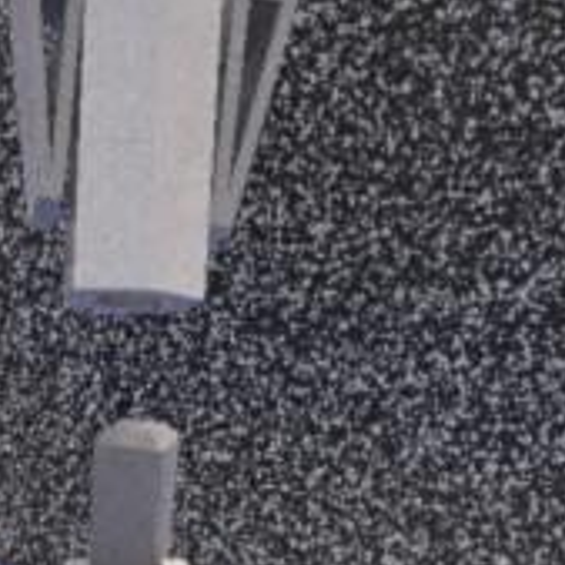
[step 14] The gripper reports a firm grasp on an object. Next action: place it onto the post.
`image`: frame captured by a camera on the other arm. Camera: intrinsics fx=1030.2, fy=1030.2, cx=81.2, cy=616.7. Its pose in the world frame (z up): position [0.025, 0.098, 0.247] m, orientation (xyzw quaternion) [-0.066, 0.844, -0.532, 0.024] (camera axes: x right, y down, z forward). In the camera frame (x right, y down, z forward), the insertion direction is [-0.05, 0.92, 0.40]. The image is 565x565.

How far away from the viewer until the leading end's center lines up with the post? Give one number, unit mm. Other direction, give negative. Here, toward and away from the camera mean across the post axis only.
-7
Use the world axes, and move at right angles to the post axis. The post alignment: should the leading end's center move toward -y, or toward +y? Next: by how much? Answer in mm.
7 mm +y
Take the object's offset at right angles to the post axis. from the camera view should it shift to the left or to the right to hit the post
to the right
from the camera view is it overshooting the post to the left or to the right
to the left
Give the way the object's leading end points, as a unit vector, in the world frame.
[-0.03, 0.30, -0.95]
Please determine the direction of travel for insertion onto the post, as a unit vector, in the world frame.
[0.01, 0.04, -1.00]
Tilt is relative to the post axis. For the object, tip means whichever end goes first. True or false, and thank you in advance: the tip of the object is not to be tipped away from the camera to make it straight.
False
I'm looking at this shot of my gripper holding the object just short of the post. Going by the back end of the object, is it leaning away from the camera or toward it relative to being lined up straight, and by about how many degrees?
Away from the camera, 15.1°
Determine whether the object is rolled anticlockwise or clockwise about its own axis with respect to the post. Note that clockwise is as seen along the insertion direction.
Anticlockwise
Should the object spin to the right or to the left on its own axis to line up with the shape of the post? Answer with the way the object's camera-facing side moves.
Left
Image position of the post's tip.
(138, 425)
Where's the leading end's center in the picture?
(131, 302)
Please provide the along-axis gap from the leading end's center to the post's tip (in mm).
15
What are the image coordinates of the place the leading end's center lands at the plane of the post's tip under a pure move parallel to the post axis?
(124, 412)
